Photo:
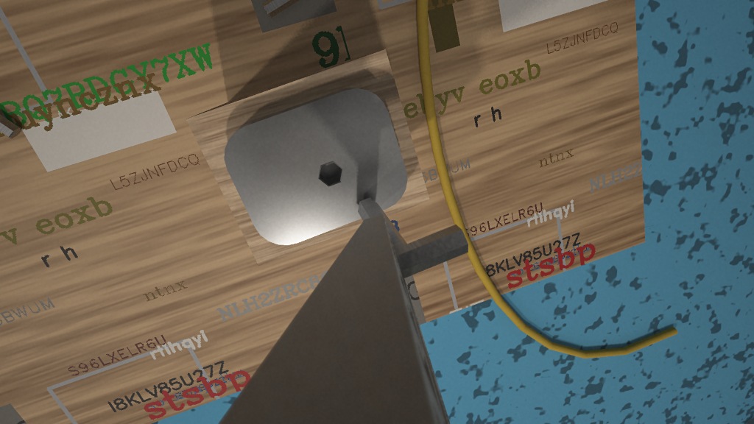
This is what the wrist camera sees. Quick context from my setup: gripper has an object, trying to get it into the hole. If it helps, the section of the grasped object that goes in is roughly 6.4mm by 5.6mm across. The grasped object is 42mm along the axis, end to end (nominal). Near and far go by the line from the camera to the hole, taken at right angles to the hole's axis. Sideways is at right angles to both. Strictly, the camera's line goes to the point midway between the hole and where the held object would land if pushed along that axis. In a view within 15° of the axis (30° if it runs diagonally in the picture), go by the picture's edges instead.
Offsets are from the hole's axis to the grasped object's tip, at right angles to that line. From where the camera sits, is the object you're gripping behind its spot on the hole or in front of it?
Behind
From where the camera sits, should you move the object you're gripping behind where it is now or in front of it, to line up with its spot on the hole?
In front
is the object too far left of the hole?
no
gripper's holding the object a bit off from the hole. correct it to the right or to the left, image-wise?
to the left
